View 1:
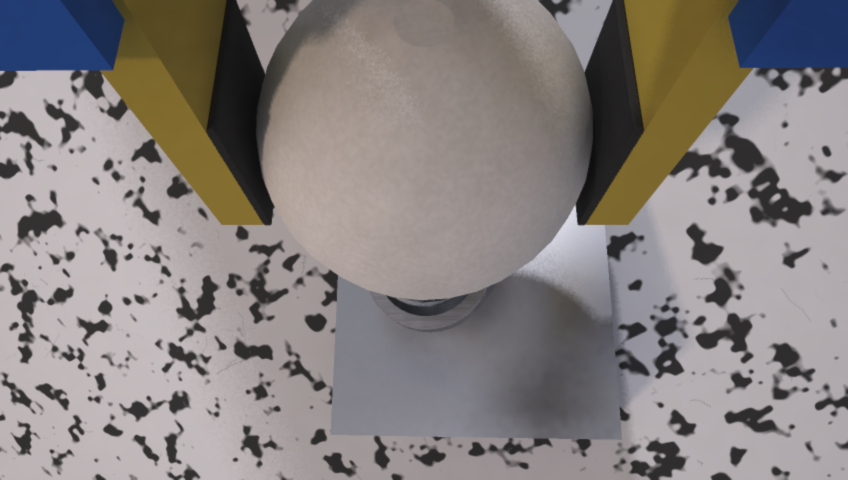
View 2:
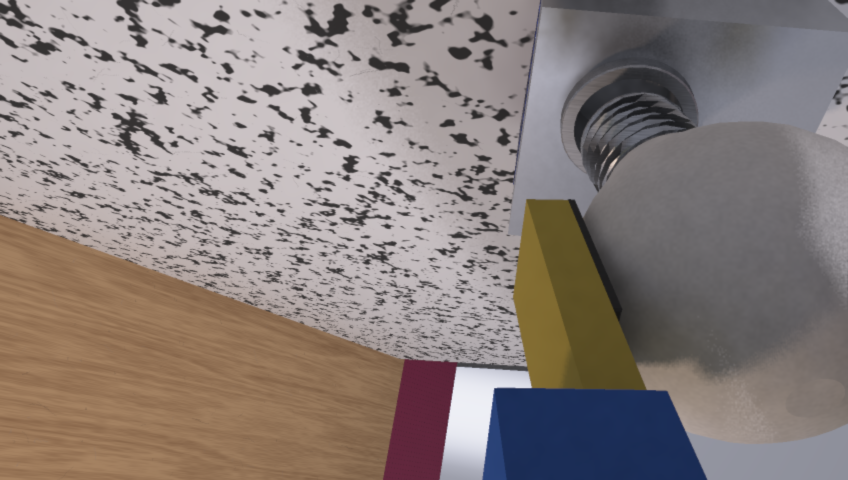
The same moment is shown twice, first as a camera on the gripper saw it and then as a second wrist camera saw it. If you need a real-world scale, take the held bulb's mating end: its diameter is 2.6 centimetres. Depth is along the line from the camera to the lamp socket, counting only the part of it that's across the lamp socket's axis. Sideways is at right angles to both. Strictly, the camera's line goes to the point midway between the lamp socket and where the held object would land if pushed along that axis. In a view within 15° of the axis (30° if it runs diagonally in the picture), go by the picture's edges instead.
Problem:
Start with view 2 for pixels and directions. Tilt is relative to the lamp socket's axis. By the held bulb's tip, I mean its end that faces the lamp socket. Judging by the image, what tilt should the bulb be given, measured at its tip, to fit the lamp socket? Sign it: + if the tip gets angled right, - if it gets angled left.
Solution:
12°
